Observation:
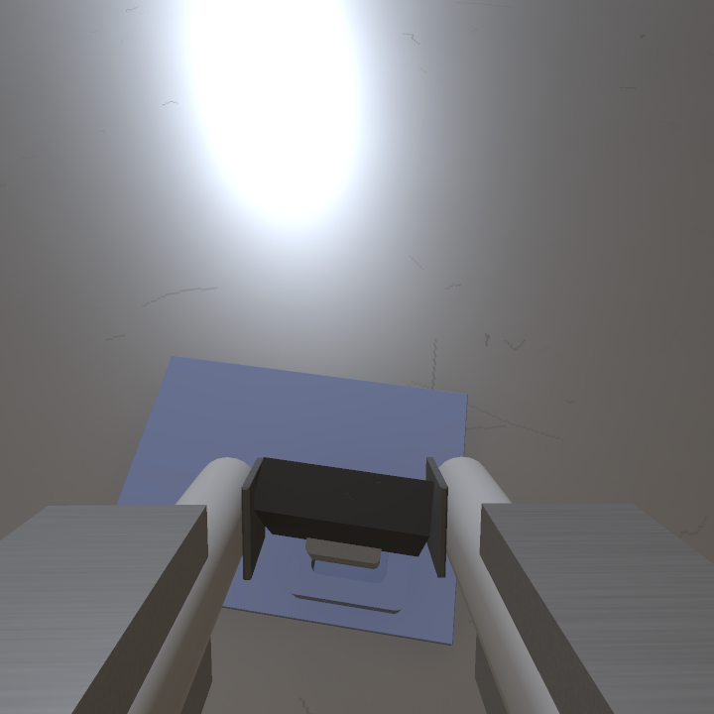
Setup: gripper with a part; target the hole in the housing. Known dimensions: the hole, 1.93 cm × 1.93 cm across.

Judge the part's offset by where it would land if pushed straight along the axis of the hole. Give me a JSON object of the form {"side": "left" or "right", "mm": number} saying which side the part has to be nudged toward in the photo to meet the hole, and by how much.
{"side": "right", "mm": 1}

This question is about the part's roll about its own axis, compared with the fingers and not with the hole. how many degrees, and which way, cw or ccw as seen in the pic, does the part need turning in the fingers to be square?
9° ccw

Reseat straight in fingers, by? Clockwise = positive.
-9°

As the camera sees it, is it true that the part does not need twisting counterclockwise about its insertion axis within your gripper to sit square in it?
No

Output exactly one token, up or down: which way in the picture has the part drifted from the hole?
up

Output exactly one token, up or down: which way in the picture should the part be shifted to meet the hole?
down

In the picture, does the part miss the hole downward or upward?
It misses upward in the picture.
